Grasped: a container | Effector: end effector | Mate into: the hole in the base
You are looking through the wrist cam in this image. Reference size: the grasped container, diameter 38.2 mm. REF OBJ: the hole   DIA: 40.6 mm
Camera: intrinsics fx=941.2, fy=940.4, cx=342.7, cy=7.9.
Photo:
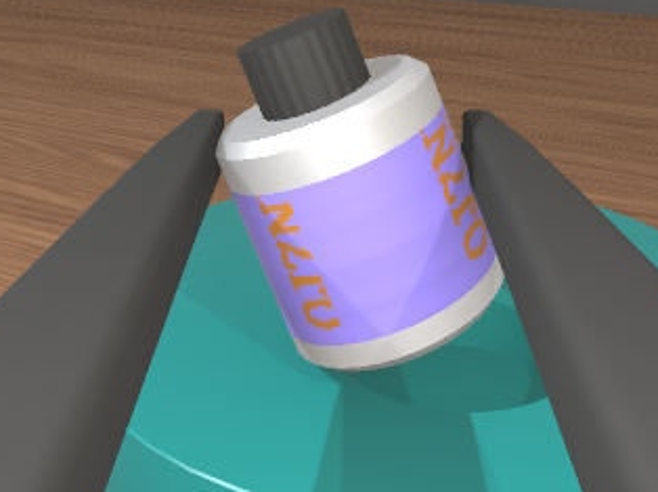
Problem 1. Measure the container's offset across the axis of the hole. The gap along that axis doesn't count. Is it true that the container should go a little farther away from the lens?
Yes
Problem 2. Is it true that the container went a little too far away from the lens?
No
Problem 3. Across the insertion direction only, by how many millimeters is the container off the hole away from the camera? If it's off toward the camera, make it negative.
-6 mm
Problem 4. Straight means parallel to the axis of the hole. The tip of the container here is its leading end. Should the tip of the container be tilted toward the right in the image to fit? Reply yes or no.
no
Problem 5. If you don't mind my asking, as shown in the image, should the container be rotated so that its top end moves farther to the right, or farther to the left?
Its top end should move 21° farther to the right.
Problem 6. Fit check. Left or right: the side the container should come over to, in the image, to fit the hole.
Right
